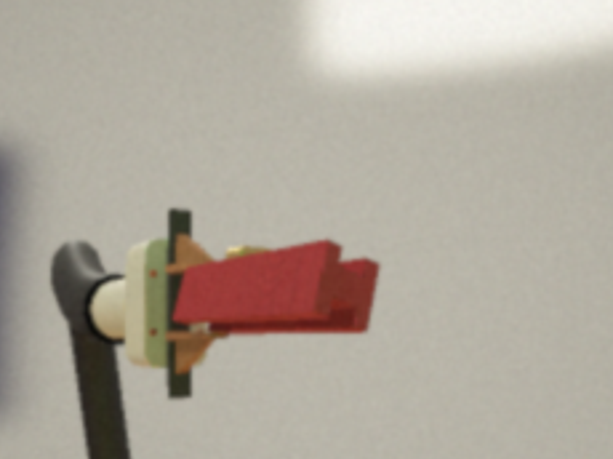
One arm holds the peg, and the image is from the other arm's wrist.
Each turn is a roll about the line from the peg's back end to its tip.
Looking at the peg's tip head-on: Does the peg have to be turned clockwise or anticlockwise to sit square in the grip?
Anticlockwise
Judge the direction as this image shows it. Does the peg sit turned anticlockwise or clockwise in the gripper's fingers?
Clockwise
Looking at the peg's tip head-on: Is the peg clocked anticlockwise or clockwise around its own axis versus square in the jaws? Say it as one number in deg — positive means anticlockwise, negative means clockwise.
-15
